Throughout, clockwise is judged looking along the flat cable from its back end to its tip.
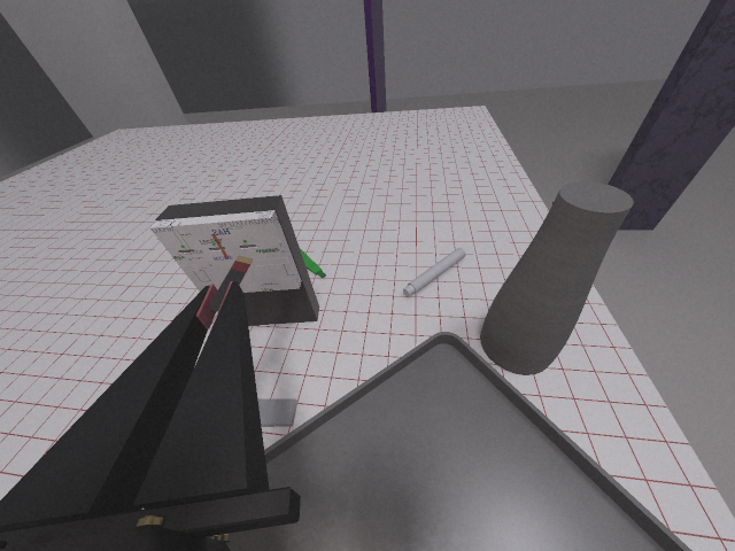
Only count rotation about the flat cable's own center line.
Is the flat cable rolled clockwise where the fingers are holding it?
yes
